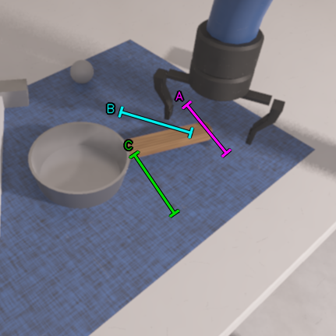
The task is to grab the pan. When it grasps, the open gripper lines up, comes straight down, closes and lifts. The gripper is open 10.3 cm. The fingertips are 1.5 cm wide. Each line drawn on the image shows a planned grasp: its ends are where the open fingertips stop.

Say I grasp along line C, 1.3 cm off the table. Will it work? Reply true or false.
false
